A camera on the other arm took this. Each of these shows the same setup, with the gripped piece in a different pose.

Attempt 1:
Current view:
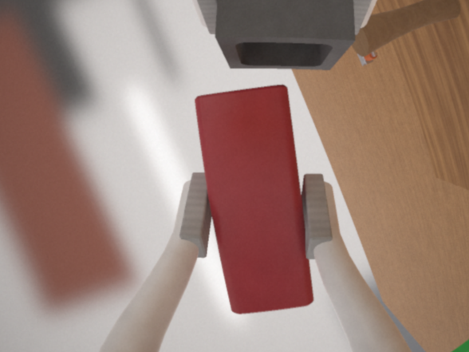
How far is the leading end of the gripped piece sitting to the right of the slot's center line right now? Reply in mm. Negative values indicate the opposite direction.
-11.3
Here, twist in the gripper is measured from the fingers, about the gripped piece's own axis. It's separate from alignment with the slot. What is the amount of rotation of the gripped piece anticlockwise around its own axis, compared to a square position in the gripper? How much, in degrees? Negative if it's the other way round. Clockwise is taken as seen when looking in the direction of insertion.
0
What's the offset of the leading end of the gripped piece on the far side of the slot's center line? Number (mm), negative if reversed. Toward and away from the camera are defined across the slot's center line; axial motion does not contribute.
-0.3
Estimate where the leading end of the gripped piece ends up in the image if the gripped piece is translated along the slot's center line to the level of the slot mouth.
(243, 54)
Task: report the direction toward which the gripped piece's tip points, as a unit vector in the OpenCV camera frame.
[-0.13, -0.99, -0.05]

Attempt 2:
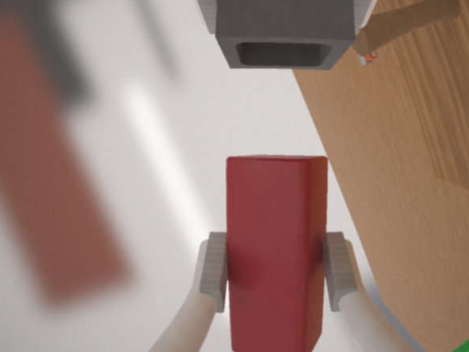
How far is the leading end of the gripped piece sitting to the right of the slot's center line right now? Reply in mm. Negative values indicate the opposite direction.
-0.5
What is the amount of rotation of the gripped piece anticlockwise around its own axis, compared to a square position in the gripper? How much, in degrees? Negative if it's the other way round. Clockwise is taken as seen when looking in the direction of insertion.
23
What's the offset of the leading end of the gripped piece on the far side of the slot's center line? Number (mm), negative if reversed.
2.1
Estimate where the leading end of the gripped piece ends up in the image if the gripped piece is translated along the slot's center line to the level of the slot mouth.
(280, 57)
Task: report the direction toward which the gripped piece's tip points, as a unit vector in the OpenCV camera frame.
[0.01, -1.00, 0.03]

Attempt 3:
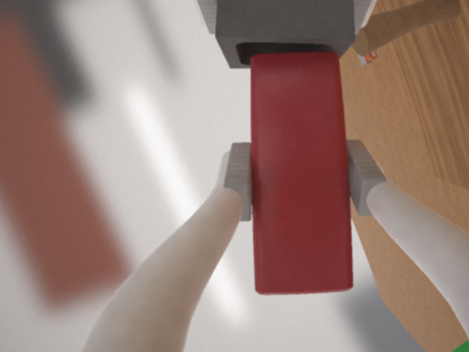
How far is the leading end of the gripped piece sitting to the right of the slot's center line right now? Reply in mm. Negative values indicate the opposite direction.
3.5
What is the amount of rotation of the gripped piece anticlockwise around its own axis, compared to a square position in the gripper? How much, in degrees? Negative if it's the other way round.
4
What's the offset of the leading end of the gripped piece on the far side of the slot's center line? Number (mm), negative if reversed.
3.5
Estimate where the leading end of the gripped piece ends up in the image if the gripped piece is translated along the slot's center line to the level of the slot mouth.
(294, 58)
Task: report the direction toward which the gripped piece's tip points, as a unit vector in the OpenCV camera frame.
[-0.03, -0.97, 0.23]
